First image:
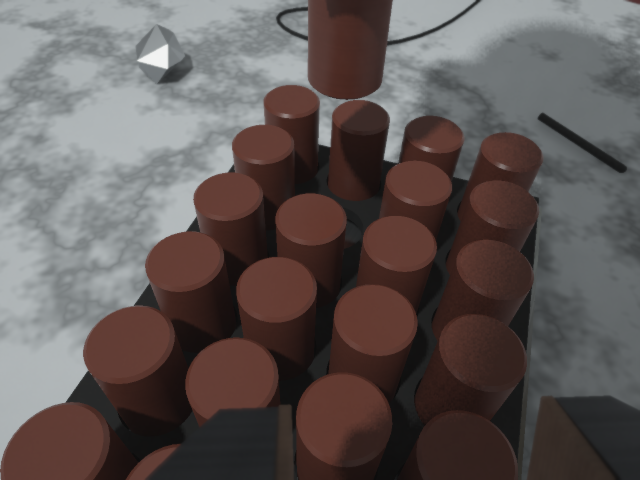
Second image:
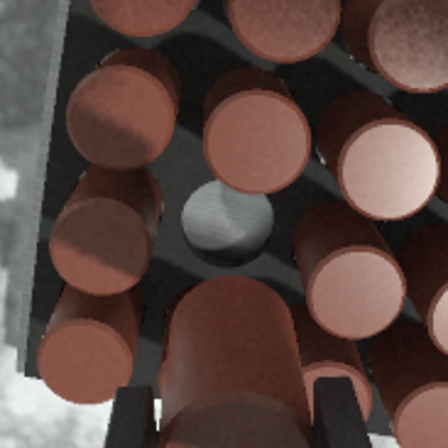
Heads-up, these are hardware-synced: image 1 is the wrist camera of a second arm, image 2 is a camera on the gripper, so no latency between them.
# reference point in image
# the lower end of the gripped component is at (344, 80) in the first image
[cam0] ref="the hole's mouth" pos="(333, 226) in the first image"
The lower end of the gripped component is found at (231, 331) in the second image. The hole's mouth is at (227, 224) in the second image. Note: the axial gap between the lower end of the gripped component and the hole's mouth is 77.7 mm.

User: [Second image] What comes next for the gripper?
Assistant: It's lined up and straight, so push it straight in.
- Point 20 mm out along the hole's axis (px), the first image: (336, 196)
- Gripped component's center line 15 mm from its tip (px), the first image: (347, 40)
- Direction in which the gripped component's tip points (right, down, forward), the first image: [-0.03, 0.65, 0.76]
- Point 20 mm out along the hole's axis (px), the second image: (229, 245)
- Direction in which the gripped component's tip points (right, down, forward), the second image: [0.02, -0.47, 0.88]
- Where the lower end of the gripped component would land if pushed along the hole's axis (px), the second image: (226, 224)
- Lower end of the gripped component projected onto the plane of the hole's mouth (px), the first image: (333, 226)
